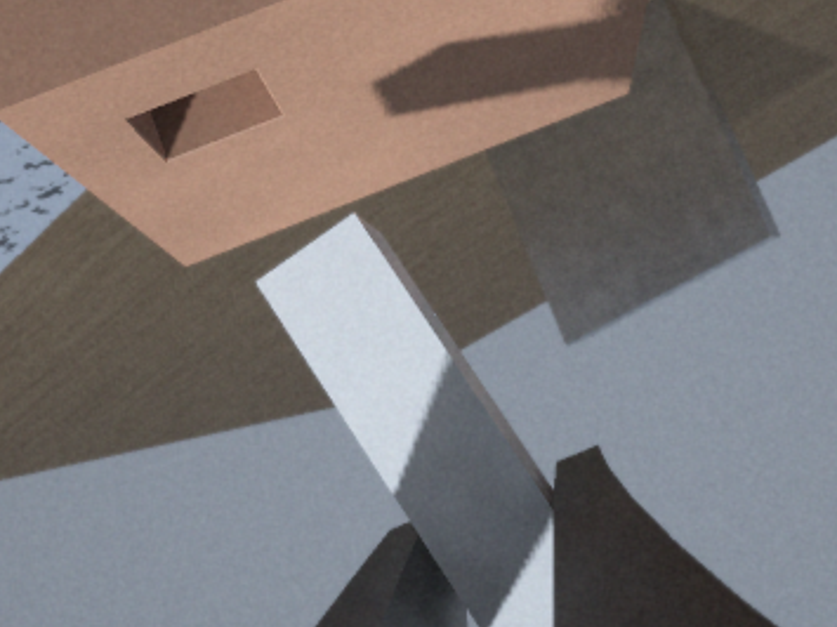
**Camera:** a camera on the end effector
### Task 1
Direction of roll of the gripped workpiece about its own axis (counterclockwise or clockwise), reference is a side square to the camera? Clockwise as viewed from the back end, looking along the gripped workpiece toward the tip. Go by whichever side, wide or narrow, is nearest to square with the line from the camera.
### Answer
counterclockwise
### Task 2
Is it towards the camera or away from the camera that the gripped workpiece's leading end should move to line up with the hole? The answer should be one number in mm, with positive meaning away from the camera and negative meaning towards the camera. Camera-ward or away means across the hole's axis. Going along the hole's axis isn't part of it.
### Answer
0
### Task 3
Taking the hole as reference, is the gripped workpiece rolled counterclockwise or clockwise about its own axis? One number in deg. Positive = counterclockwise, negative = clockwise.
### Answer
+7
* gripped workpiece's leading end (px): (321, 256)
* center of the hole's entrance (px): (209, 118)
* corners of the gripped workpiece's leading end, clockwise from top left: (255, 282), (354, 212), (381, 233), (291, 296)
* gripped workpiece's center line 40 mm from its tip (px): (500, 528)
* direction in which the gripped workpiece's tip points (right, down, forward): [-0.55, -0.82, 0.16]
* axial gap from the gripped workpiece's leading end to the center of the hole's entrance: 22 mm
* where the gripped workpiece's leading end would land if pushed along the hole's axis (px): (262, 101)
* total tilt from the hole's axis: 12°
